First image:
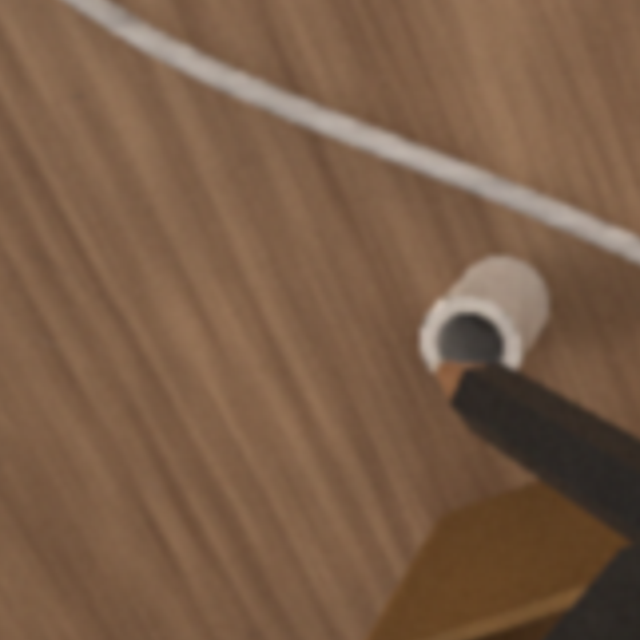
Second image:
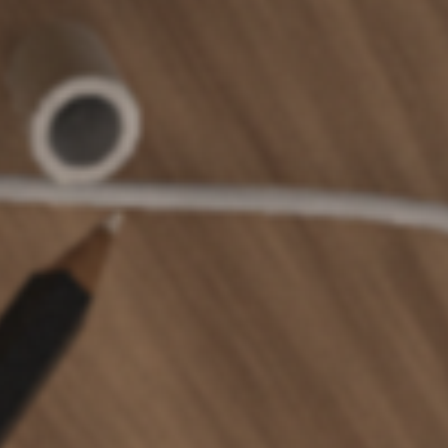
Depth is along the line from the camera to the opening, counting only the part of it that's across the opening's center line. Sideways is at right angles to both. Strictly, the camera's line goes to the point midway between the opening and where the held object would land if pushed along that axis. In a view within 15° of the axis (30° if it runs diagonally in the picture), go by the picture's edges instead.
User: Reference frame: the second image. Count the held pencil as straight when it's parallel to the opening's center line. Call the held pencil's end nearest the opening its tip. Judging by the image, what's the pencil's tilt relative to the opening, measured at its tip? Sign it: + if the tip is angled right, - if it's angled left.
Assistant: 31°
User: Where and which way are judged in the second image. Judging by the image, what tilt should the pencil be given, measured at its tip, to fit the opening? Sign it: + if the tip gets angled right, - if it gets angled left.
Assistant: -31°
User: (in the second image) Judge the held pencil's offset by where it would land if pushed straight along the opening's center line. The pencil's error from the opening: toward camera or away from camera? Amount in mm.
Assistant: Away from camera, 4 mm.
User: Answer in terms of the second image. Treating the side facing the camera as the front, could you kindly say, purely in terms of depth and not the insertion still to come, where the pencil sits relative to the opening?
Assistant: Behind it
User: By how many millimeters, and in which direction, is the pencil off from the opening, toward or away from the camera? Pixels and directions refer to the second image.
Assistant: 4 mm away from the camera
